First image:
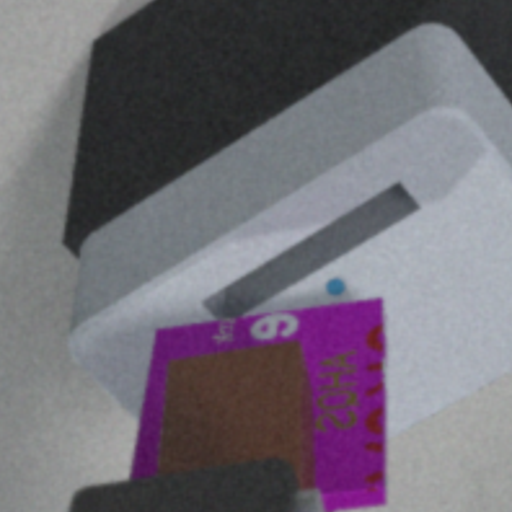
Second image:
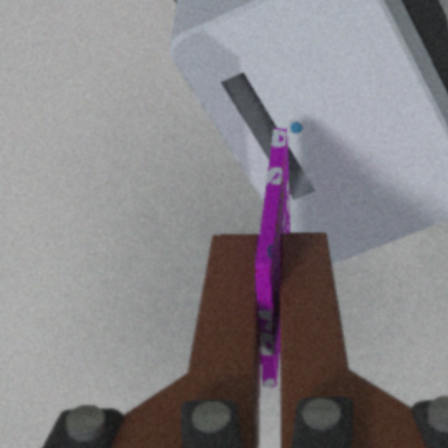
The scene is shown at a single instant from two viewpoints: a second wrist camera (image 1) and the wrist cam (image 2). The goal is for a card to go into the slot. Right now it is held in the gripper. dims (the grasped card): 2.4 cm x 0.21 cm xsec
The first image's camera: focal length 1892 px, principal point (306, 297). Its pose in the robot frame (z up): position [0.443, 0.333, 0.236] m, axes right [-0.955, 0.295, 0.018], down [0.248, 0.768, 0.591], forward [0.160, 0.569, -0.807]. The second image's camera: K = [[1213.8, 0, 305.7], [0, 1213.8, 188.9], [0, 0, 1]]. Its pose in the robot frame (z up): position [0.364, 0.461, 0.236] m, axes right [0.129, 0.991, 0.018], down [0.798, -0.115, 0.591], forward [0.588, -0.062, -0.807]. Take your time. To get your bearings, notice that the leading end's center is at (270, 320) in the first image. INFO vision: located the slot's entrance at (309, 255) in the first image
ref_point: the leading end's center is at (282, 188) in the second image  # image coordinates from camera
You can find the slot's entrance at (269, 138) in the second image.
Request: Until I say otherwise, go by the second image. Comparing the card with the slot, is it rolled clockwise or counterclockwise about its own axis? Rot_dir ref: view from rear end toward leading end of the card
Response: Clockwise
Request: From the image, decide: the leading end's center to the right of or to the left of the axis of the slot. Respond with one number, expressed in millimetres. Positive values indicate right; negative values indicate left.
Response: 2.2
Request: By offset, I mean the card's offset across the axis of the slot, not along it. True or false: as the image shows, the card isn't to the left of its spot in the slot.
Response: True
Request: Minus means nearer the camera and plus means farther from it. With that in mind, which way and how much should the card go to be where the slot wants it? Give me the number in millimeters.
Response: -4.5 mm
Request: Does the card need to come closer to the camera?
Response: Yes.
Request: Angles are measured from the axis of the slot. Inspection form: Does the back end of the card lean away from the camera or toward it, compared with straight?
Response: The back end leans 2.3° away from the camera.
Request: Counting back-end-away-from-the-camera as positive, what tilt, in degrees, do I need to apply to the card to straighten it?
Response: -2.3 degrees
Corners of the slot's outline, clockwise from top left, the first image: (200, 302), (399, 181), (421, 208), (223, 326)
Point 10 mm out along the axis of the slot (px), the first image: (310, 311)
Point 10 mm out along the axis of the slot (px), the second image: (269, 173)
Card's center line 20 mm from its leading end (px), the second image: (272, 272)
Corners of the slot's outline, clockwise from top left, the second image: (220, 82), (243, 71), (315, 191), (293, 200)
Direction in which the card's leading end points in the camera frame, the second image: [0.06, -0.62, 0.78]
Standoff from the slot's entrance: 7.6 mm
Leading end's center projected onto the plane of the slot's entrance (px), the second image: (282, 161)
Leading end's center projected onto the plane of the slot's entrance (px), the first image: (270, 277)
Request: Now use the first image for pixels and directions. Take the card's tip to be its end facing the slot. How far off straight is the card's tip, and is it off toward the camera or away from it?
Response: 4.0°, away from the camera
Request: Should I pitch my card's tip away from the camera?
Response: No.
